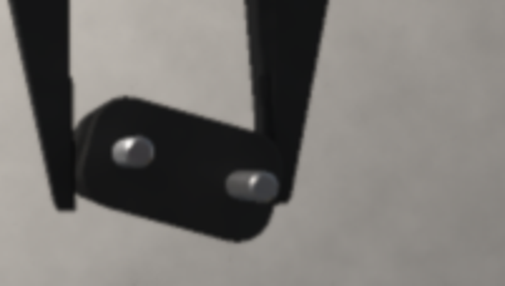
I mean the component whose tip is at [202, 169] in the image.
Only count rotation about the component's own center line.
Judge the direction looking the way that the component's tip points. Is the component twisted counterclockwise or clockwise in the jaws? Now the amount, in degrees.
Counterclockwise, 17 deg

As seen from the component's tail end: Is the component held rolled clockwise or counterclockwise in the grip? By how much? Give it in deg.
Counterclockwise, 17 deg

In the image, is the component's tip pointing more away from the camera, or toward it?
Toward
